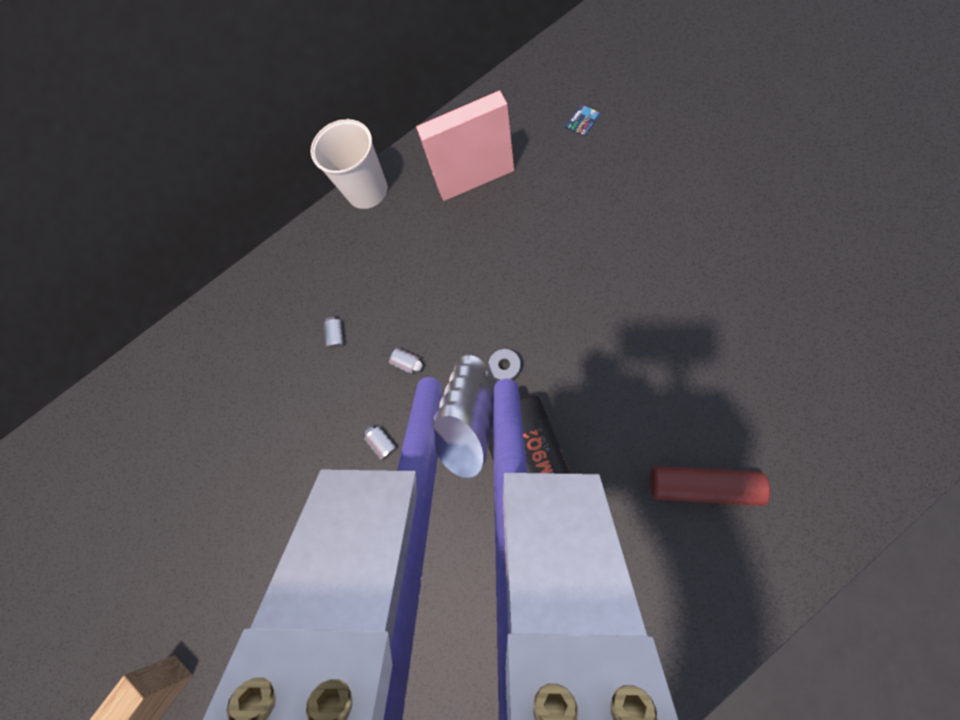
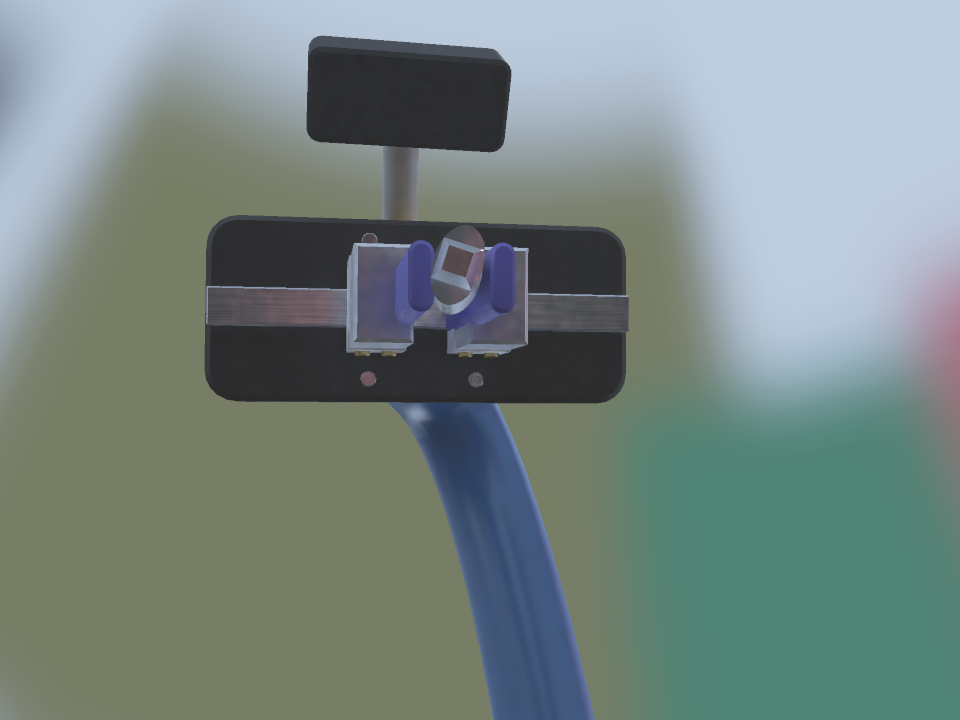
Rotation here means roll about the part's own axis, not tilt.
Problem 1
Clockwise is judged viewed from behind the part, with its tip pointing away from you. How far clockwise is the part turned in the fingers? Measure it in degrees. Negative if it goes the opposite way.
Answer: -18
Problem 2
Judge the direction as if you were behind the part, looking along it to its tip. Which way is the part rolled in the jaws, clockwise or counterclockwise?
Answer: Counterclockwise
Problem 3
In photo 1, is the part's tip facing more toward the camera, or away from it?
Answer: Away
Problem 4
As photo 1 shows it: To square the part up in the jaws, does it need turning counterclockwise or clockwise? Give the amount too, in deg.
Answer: Clockwise, 18 degrees
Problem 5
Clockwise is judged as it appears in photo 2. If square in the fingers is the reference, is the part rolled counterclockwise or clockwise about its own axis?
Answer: Clockwise
